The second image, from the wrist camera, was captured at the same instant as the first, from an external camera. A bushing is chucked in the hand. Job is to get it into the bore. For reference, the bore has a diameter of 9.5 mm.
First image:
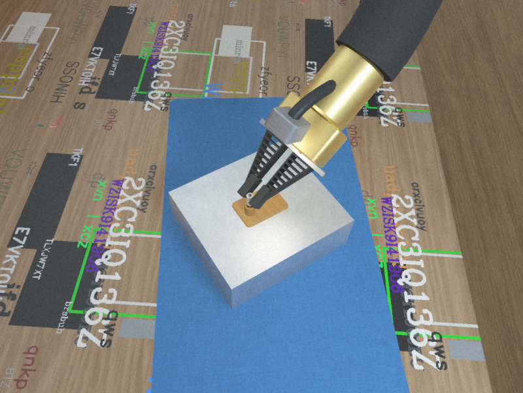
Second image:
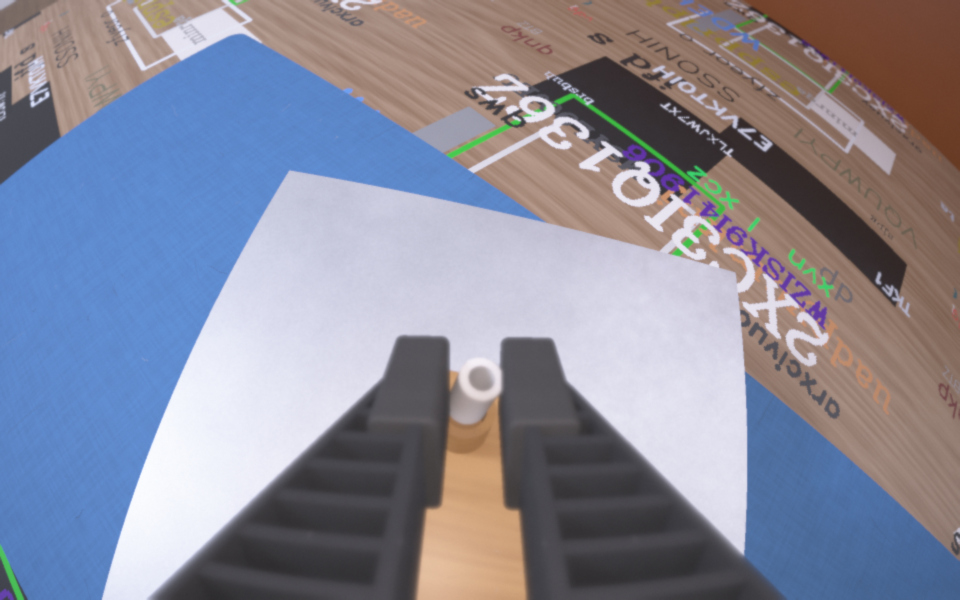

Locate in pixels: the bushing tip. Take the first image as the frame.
(250, 203)
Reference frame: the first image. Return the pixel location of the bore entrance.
(250, 205)
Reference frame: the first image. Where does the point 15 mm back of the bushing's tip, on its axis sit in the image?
(249, 195)
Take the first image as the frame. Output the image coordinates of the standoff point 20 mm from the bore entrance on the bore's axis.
(250, 195)
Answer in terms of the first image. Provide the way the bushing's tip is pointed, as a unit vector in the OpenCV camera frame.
[0.03, 0.65, 0.76]
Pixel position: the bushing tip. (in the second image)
(466, 404)
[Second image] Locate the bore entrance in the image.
(465, 408)
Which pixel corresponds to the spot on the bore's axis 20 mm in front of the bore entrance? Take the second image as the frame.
(474, 373)
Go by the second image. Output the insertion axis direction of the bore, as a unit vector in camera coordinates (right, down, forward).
[-0.10, 0.52, 0.85]
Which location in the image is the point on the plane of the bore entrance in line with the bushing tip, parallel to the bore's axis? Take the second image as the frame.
(465, 409)
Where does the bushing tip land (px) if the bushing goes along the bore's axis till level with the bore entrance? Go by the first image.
(250, 205)
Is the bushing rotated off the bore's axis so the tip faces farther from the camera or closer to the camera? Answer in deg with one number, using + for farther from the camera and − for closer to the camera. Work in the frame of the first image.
-5
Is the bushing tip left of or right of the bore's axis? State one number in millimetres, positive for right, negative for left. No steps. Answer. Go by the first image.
0
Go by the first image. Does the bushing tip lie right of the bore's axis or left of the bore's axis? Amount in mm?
0 mm
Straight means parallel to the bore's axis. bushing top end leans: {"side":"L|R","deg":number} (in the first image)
{"side":"L","deg":4}
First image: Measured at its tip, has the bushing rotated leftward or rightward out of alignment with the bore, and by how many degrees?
Rightward, 4°
